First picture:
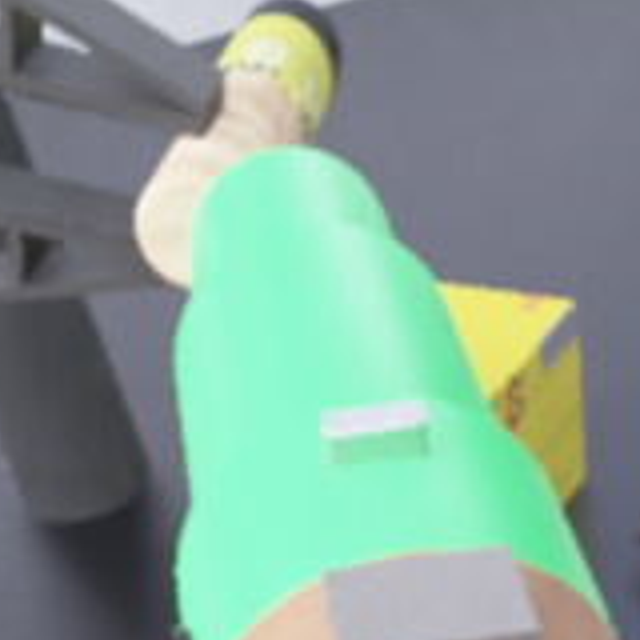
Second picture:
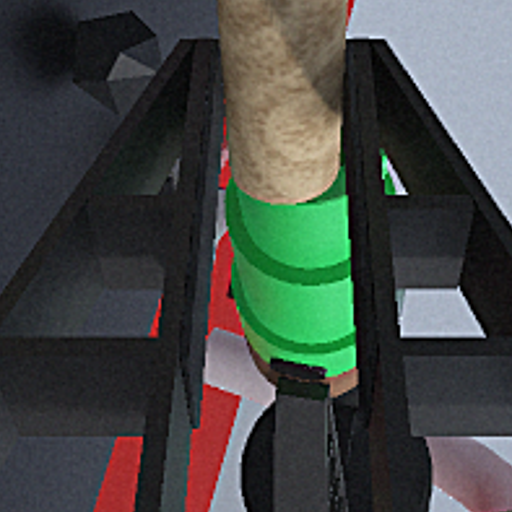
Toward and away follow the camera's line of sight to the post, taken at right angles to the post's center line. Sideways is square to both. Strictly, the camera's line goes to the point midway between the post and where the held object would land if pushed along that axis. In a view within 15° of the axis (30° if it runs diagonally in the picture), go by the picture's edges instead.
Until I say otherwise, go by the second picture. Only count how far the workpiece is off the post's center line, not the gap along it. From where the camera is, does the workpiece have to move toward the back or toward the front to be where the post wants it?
front
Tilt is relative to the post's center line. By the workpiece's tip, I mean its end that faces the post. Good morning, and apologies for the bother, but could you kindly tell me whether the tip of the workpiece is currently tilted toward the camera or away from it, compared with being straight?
Toward
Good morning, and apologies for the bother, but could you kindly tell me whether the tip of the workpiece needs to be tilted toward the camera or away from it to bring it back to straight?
Away
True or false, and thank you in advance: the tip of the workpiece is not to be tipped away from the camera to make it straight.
False
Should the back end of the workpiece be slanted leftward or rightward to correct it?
It should be slanted leftward.
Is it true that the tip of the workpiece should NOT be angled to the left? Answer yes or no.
yes
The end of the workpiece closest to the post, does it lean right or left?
It leans left.
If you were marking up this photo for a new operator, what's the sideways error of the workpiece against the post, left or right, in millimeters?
Right, 3.1 mm
